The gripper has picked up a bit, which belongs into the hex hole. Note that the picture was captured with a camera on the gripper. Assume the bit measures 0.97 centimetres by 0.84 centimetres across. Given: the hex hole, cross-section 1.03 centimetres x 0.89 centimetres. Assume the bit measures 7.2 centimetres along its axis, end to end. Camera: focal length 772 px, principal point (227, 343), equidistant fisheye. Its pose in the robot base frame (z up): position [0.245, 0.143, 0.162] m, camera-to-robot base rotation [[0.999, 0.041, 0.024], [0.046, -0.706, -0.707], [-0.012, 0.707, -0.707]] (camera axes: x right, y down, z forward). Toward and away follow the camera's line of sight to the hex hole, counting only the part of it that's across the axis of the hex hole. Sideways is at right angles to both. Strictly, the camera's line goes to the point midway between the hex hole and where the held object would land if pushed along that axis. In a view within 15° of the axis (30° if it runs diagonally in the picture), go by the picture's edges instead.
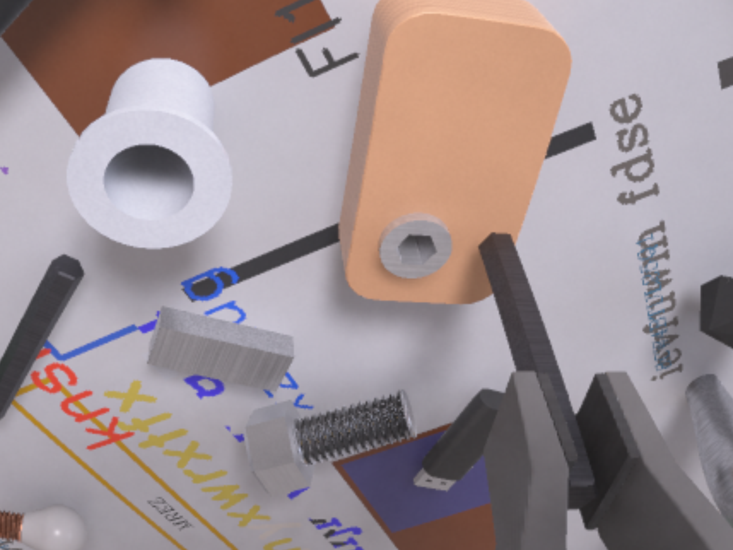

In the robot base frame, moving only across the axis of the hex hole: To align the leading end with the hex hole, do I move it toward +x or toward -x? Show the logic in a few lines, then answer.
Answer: Move to the right ≈ -18.5 mm, along [0.88, 0.48, 0.00]
Move further from the camera ≈ -6.5 mm, along [0.48, -0.88, 0.00]
x: -18.5 × 0.88 + -6.5 × 0.48 = -19.4 mm
=> -x
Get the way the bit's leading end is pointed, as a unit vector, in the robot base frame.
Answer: [0.04, -0.02, -1.00]
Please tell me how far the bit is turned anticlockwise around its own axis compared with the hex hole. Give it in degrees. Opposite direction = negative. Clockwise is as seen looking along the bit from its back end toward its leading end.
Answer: 3
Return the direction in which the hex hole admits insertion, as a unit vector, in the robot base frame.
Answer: [0.00, 0.00, -1.00]
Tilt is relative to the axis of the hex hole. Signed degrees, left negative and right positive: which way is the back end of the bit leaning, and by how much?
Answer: -2°
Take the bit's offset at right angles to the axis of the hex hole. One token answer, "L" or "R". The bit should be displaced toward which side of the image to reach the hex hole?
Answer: L
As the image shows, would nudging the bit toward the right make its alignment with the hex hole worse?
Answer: Yes
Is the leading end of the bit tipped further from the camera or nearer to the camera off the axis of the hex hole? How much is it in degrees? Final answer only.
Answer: 2° further
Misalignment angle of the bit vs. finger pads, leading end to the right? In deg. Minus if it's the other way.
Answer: 2
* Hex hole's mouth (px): (416, 250)
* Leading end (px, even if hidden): (496, 245)
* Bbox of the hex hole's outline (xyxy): [396, 234, 436, 265]
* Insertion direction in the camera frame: [0.01, -0.71, 0.71]
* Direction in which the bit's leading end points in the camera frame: [0.05, -0.69, 0.72]
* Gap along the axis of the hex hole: 0.3 mm
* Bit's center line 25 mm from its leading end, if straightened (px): (524, 317)
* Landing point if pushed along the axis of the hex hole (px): (496, 245)
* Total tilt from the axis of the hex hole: 3°
